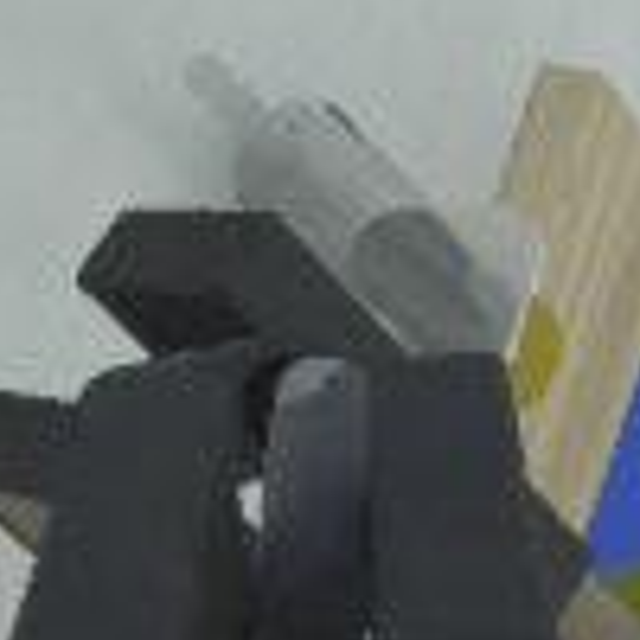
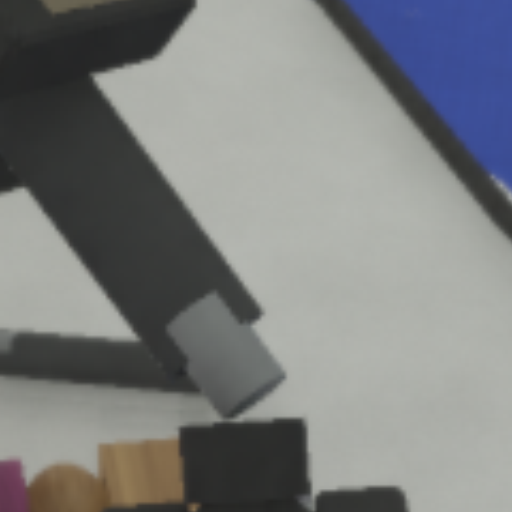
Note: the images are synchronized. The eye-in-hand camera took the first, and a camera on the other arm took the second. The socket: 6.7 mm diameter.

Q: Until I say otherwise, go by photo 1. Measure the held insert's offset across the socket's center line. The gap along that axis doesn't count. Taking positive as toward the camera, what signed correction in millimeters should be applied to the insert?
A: +1.6 mm
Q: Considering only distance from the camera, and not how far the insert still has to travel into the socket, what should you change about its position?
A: Move it closer to the camera
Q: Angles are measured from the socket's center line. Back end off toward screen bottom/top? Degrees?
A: Toward screen bottom, 16°
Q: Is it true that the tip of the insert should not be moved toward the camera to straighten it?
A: No
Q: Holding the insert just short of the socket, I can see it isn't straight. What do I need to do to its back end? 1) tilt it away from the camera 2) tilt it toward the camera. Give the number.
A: 1
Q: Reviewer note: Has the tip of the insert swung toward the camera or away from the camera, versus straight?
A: The tip has swung 29° away from the camera.
